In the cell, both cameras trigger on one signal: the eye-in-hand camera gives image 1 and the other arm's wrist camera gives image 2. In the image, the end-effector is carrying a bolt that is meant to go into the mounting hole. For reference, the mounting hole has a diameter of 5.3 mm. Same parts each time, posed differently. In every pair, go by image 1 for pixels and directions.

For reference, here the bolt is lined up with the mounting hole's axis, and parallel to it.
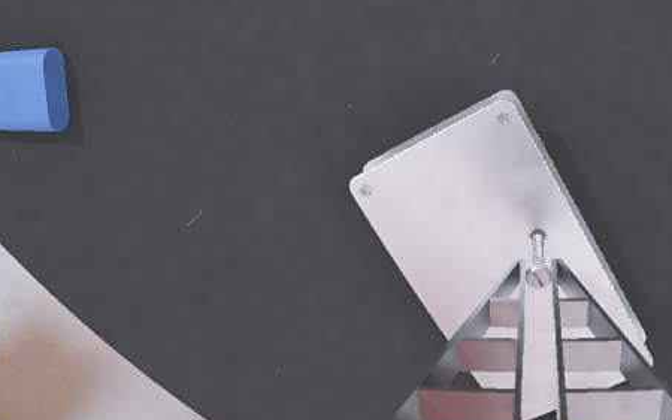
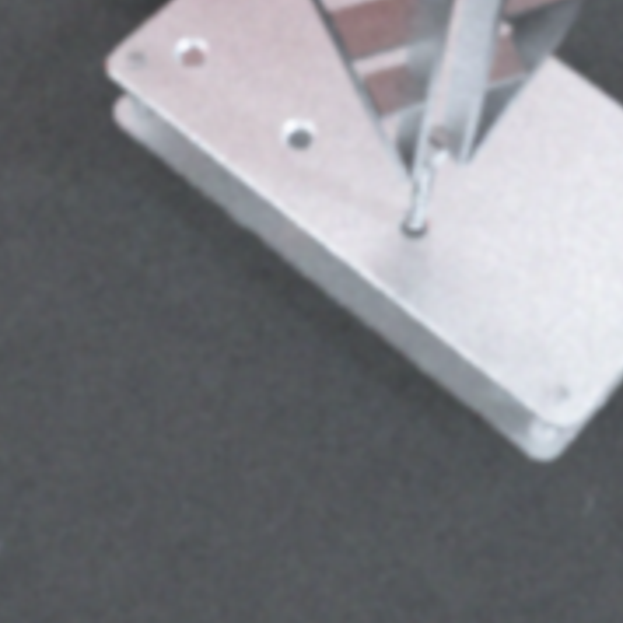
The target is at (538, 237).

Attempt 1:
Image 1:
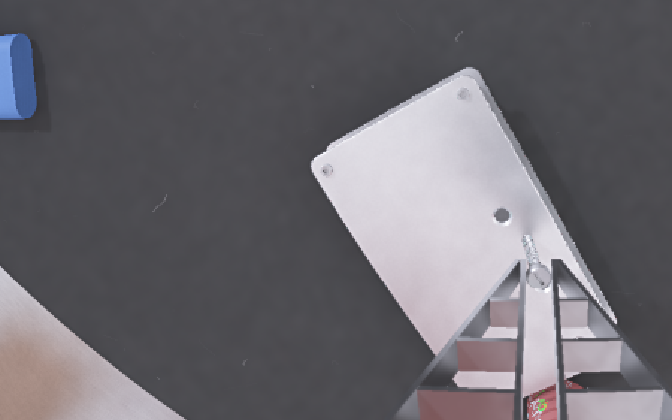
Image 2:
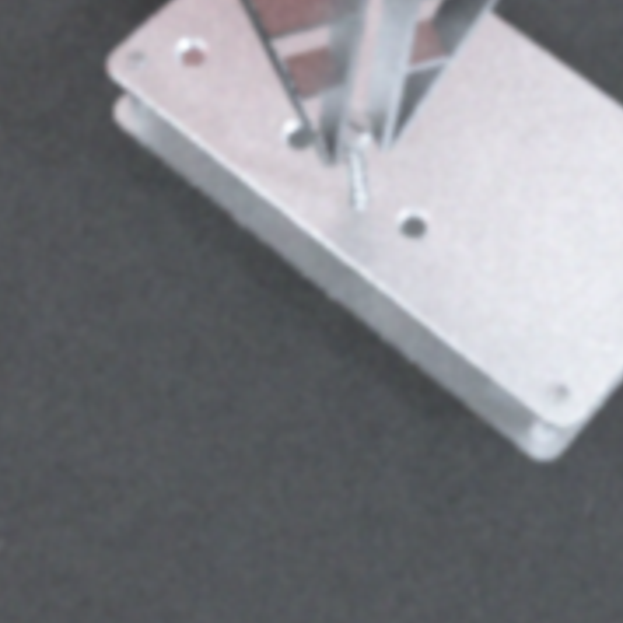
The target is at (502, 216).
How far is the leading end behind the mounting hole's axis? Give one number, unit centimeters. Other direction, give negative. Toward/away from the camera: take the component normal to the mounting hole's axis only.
0.8
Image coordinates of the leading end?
(526, 239)

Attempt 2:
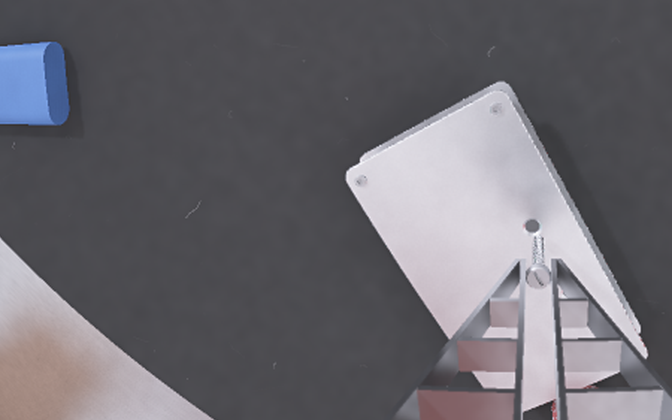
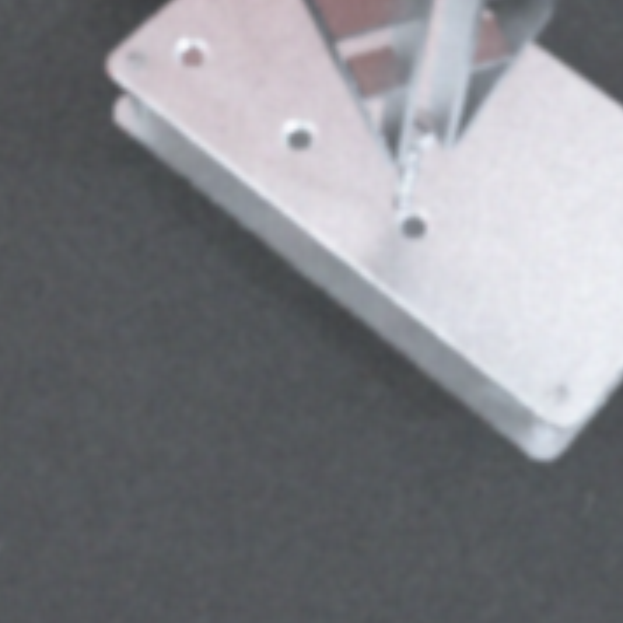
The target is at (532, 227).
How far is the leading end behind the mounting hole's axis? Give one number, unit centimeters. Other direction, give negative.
0.3
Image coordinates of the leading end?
(538, 239)

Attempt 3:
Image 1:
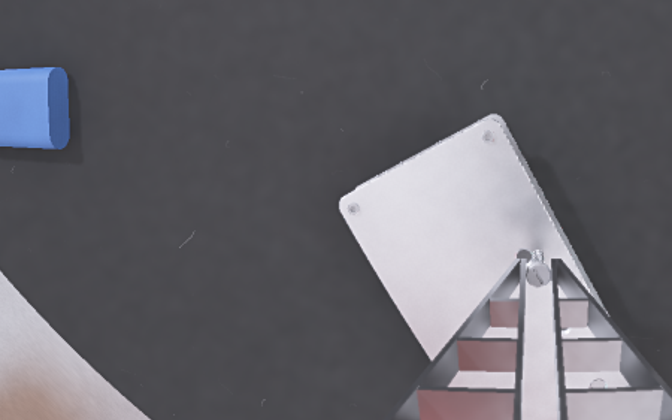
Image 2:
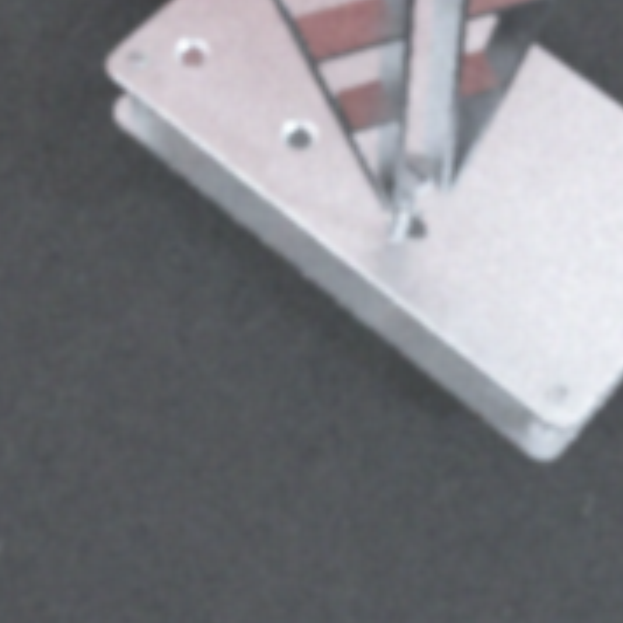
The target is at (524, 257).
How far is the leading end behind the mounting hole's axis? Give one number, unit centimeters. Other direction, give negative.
-0.1
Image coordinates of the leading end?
(538, 254)

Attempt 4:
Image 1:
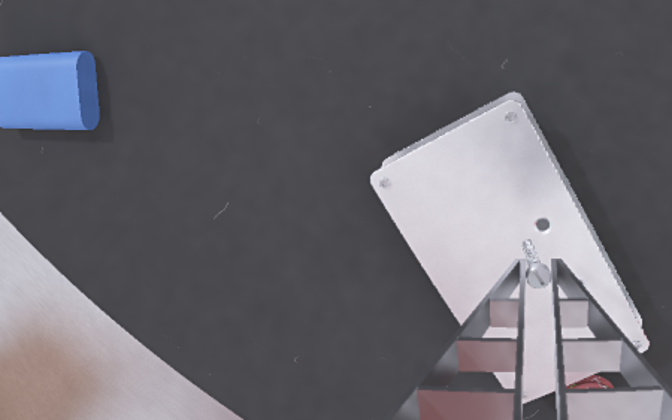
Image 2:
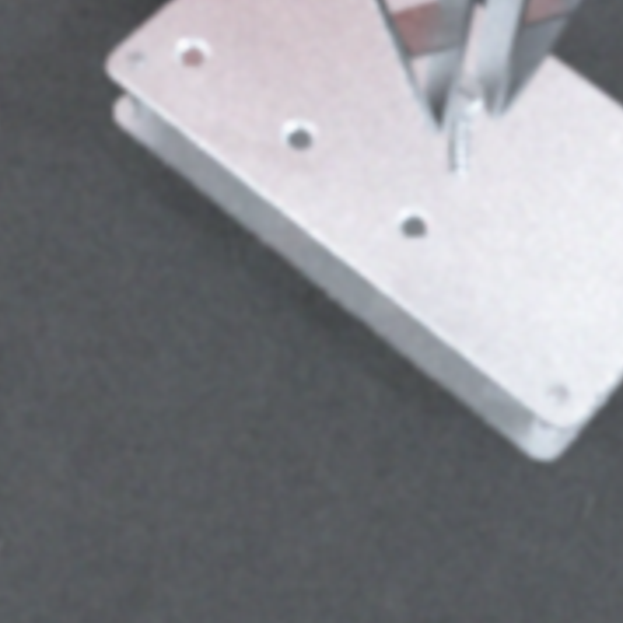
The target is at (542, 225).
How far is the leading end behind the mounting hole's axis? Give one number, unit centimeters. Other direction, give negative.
-0.2
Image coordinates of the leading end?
(527, 244)

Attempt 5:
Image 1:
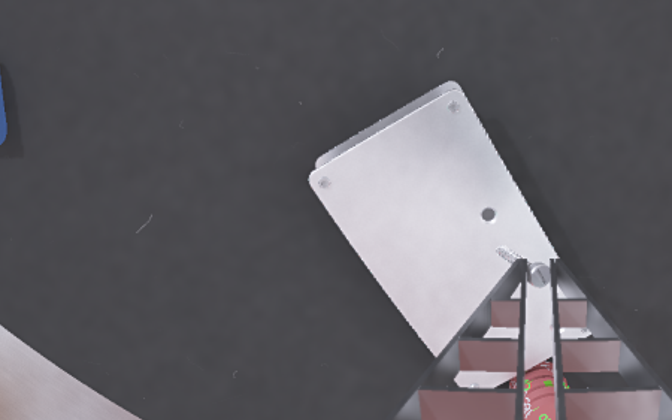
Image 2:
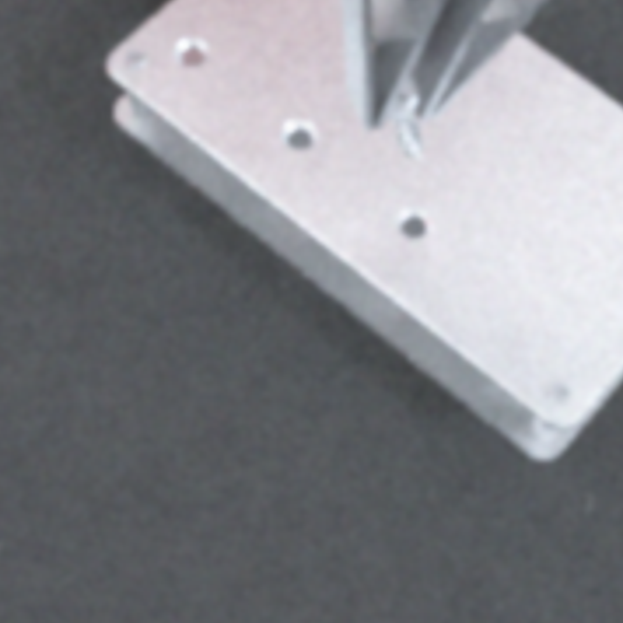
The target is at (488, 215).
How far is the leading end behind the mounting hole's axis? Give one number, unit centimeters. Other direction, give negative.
0.4
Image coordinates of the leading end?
(501, 250)
